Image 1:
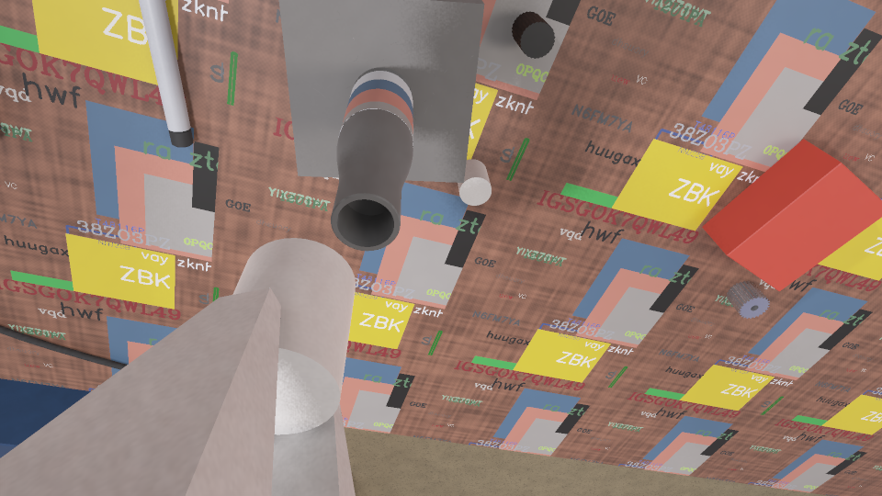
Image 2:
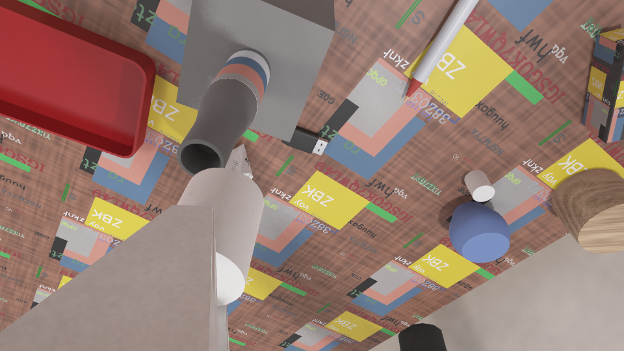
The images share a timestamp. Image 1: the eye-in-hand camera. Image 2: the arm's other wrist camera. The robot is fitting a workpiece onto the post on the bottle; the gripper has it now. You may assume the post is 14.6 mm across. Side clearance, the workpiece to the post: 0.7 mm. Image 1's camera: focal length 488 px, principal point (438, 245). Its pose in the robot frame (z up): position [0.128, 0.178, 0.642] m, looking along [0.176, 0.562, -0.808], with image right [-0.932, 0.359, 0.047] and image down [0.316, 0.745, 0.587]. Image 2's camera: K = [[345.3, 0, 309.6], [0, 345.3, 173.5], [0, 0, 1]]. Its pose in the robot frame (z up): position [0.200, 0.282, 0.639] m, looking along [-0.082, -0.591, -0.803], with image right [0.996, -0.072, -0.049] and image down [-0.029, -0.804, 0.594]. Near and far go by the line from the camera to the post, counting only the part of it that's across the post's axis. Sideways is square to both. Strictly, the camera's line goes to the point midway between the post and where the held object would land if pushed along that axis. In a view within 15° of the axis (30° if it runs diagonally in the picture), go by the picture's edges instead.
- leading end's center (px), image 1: (301, 281)
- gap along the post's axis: 15.4 mm
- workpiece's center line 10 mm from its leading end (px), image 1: (290, 319)
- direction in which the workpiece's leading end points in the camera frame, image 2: [0.05, -0.59, 0.80]
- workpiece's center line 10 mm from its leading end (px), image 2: (215, 225)
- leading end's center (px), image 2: (225, 198)
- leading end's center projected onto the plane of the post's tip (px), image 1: (314, 234)
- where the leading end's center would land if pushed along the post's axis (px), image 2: (238, 164)
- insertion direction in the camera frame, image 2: [0.05, -0.59, 0.80]
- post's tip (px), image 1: (365, 224)
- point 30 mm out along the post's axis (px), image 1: (352, 326)
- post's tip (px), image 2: (200, 160)
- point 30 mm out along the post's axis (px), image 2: (161, 234)
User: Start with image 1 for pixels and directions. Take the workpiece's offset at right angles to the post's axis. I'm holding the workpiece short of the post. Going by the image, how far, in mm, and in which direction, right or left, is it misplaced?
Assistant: 10.0 mm, left
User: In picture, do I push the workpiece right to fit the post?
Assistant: Yes
